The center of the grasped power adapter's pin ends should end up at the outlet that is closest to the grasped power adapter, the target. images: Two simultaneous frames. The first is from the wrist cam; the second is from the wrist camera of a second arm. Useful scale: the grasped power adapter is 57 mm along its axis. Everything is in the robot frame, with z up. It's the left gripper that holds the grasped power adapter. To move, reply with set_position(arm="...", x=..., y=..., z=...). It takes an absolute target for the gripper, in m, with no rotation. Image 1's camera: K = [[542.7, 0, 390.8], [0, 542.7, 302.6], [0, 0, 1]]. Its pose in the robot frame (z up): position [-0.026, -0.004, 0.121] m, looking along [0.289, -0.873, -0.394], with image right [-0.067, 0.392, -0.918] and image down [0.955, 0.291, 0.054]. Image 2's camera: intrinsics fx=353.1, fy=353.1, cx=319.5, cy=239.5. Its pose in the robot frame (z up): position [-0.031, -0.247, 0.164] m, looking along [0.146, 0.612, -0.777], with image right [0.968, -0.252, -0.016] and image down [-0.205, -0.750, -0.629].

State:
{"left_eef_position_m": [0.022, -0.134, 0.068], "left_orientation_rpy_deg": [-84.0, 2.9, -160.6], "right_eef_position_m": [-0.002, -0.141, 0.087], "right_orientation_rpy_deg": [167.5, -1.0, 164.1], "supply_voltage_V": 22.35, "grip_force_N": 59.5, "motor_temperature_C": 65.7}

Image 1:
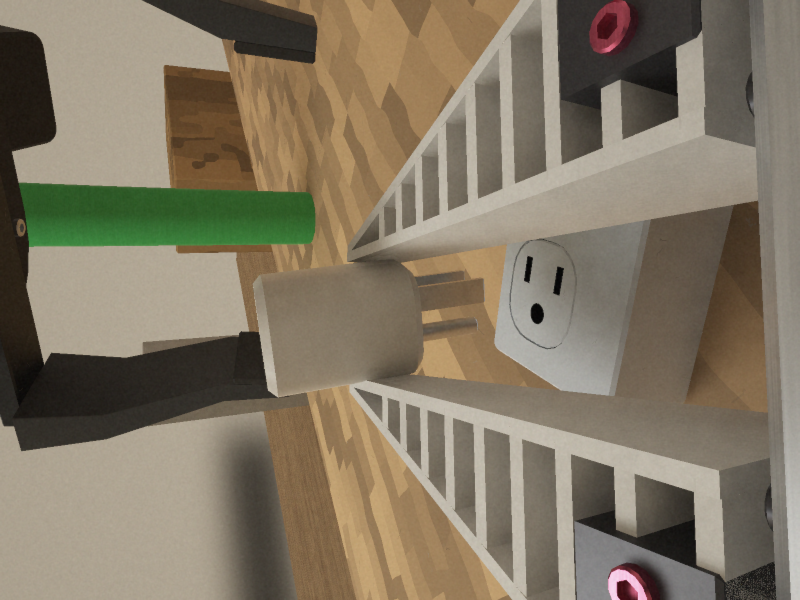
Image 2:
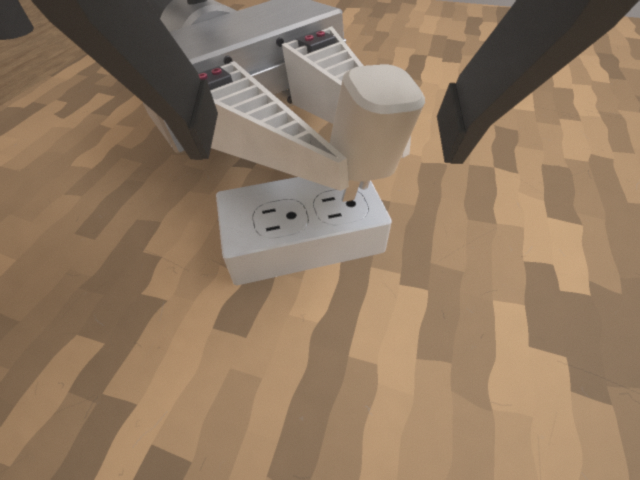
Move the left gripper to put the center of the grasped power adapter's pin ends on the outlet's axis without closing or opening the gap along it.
set_position(arm="left", x=0.018, y=-0.128, z=0.068)

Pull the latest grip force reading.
59.5 N
